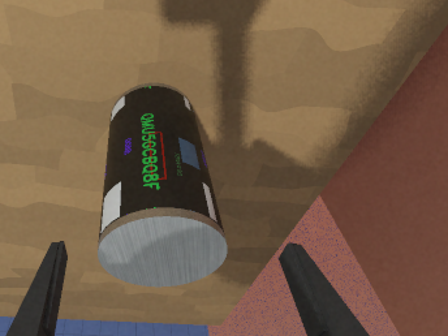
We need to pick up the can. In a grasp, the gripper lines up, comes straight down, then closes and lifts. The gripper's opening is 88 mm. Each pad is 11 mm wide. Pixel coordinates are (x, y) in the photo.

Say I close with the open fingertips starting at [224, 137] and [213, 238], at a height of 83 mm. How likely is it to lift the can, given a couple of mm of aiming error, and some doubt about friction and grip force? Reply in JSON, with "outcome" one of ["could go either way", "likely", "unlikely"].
{"outcome": "unlikely"}
